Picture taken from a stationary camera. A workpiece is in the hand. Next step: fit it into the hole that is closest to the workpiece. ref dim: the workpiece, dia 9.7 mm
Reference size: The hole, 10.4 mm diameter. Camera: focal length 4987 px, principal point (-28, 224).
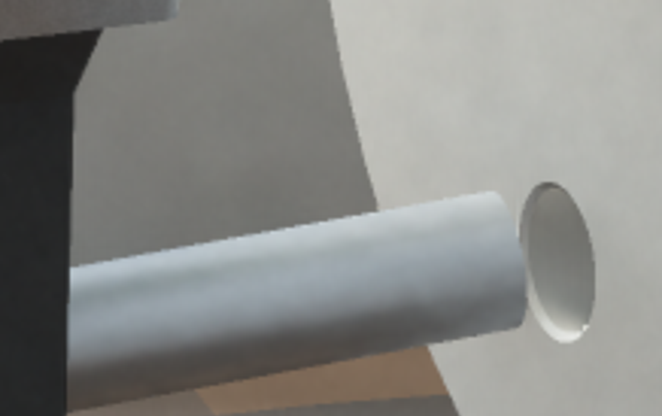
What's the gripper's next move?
Tilt the workpiece's back end 2 deg toward the top of the picture and 10 deg to the near side, pivoting on its tip. Move the workpiece 0.7 mm toward the bottom of the picture and 2.1 mm to the far side. Then slide it straight in.
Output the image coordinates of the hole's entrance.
(556, 262)
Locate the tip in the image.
(503, 259)
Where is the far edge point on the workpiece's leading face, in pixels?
(483, 262)
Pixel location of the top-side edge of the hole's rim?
(546, 189)
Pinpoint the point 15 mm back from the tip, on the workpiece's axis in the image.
(297, 298)
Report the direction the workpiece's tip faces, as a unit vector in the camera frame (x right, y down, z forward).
[0.97, -0.17, 0.18]
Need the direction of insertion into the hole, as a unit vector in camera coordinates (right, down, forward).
[0.93, -0.12, 0.35]
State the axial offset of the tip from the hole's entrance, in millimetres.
5.2 mm
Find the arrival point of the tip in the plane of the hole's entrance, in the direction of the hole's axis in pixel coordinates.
(568, 250)
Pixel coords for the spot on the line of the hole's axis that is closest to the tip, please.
(491, 271)
